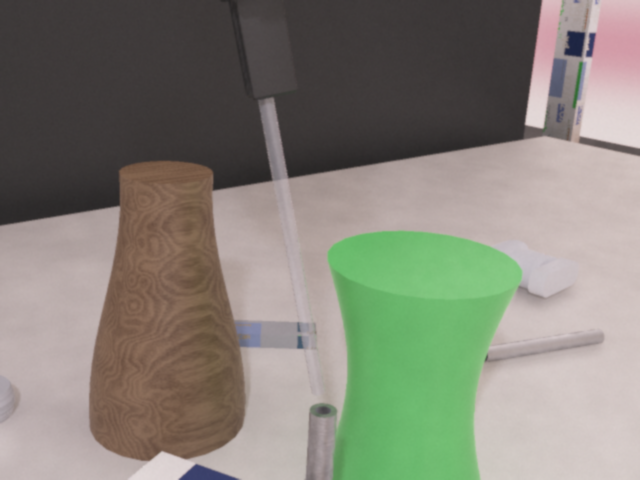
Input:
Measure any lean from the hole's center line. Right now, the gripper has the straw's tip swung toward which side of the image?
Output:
Right
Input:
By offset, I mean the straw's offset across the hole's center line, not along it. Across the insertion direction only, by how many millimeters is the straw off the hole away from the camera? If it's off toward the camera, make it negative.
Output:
+2.4 mm
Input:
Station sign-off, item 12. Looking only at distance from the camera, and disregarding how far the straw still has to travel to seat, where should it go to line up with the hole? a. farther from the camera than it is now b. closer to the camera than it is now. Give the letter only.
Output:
b
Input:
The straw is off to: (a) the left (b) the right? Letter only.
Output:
a
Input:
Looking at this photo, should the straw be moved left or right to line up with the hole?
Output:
It should be moved right.
